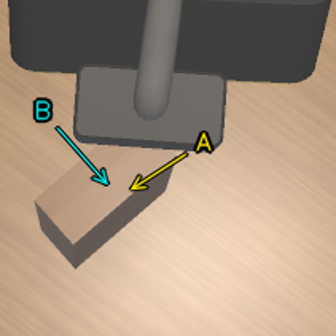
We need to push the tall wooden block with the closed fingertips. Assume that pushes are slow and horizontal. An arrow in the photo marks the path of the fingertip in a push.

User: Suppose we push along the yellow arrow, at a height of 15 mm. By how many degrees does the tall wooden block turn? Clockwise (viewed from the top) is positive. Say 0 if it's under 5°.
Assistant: 0
